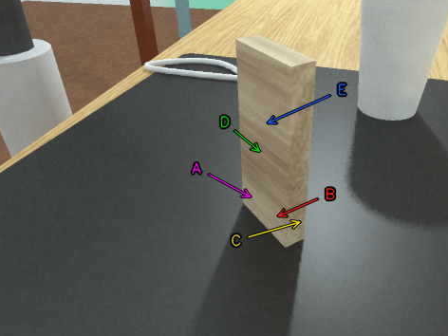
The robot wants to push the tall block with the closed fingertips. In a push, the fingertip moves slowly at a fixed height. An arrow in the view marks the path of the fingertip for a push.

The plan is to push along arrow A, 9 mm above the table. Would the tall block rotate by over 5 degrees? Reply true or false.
false
